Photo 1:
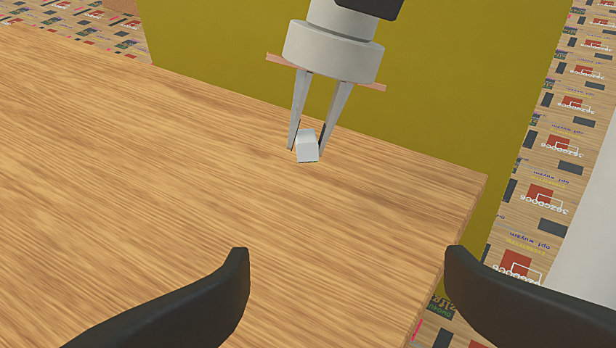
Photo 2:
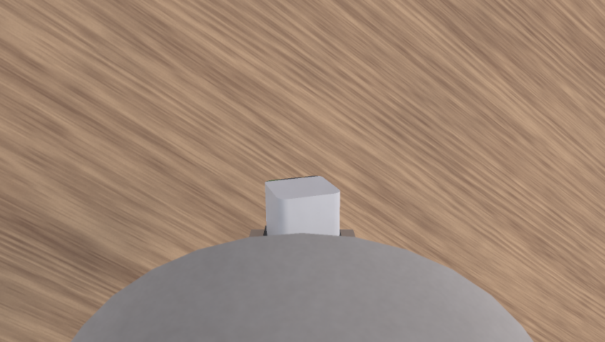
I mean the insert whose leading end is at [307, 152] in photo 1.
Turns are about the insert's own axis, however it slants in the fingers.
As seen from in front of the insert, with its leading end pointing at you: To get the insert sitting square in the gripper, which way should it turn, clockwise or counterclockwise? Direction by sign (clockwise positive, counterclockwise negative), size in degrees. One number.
+18

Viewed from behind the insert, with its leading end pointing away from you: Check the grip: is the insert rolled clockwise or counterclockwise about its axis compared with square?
Clockwise

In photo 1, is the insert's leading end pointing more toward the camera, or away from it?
Toward
